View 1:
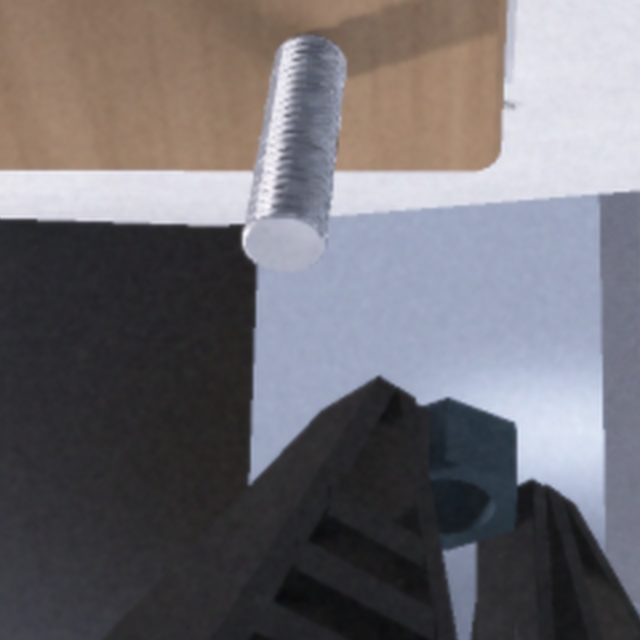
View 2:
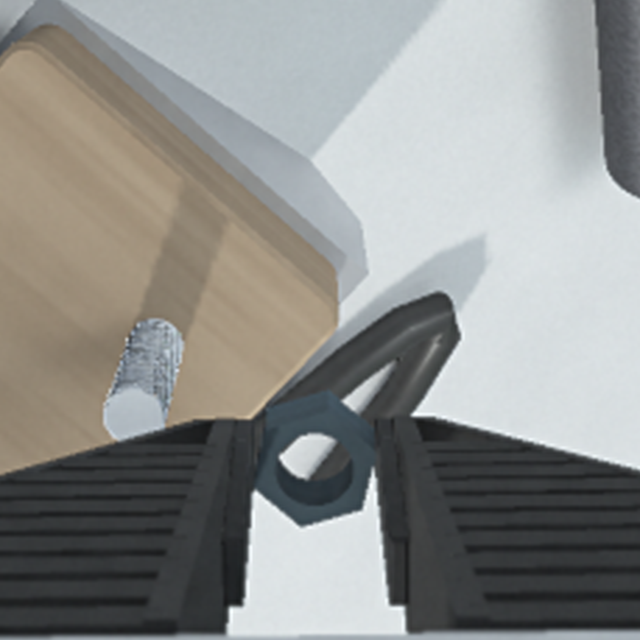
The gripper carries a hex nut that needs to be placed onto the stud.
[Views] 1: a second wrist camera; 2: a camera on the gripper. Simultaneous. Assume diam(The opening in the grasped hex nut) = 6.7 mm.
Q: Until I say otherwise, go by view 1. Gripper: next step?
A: Move the hex nut 12.4 mm left and 11.2 mm towards the camera. Then guide it straight on.
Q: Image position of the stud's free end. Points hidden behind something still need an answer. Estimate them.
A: x=284, y=245
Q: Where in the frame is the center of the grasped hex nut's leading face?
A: x=447, y=442
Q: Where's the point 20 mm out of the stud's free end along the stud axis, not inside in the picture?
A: x=246, y=504
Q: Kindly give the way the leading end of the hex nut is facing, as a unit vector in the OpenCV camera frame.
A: [0.01, -0.61, 0.79]
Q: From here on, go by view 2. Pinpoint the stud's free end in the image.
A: x=134, y=417
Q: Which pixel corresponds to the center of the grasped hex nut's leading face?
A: x=315, y=445
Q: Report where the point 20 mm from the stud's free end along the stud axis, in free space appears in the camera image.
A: x=106, y=511
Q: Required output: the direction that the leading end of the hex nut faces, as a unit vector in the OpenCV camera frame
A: [0.01, -0.33, 0.94]
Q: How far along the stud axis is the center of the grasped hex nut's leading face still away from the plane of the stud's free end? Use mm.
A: 7.5 mm
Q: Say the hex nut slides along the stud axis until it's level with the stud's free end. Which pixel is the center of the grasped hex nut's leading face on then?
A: x=314, y=413
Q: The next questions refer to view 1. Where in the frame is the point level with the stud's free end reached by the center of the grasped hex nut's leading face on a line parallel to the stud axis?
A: x=447, y=356
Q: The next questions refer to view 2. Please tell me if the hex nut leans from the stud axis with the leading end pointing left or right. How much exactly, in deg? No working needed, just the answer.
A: 0 degrees
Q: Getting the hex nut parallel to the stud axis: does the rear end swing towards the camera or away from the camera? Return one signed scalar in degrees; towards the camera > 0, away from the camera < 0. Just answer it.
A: 1
